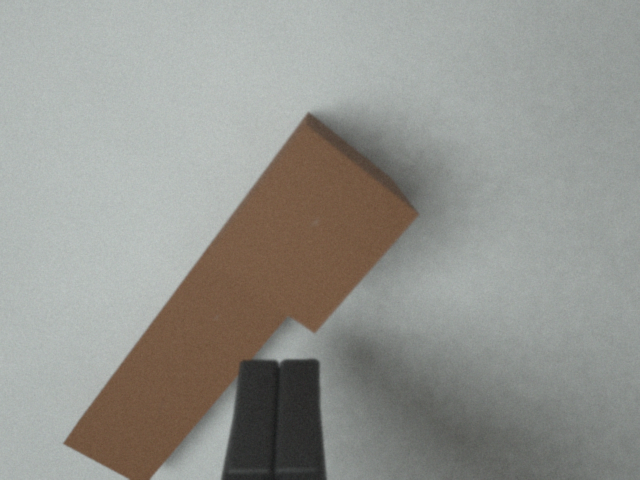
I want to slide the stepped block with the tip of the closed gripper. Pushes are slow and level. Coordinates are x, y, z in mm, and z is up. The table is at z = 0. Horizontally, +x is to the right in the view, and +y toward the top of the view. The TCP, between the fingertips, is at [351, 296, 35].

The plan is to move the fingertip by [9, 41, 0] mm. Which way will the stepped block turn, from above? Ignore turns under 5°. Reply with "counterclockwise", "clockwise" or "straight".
counterclockwise

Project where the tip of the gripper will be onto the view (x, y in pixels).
[317, 242]

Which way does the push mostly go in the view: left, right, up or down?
up

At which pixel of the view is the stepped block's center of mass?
[250, 283]

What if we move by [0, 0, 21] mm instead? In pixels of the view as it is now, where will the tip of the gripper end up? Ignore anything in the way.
[276, 438]

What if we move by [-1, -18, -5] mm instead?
[283, 423]
